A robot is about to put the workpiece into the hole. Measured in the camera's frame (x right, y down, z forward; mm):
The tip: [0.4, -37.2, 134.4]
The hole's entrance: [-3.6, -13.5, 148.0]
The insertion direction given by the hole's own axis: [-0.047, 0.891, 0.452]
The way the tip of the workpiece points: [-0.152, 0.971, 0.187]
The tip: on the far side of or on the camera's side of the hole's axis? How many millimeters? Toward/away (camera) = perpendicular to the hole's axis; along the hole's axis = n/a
1.4 mm to the camera's side
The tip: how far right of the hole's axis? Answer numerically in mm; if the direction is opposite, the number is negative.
+2.8
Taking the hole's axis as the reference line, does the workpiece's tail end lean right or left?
Right
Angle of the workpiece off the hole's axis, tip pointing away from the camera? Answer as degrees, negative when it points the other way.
-15.9
